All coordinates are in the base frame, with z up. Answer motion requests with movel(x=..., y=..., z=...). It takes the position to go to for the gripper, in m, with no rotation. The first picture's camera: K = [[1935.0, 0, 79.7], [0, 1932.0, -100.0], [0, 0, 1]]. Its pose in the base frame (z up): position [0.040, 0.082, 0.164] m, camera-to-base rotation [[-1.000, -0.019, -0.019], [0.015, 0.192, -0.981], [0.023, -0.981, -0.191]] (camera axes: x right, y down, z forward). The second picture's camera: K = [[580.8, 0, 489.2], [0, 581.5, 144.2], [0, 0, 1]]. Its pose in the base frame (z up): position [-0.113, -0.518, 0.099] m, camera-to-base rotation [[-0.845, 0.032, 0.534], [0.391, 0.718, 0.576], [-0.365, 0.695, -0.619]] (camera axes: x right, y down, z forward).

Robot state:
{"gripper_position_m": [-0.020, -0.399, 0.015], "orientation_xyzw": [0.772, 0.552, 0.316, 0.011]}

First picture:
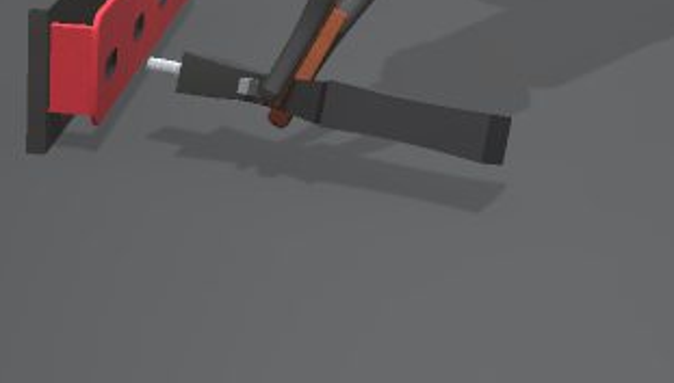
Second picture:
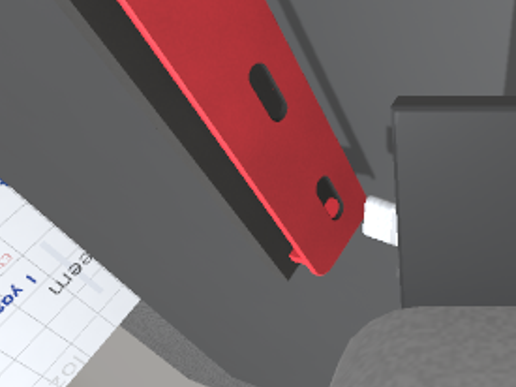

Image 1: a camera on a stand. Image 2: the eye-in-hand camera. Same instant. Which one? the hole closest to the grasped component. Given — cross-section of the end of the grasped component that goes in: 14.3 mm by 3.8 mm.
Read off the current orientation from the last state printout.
[0.772, 0.552, 0.316, 0.011]
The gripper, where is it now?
[-0.020, -0.399, 0.015]
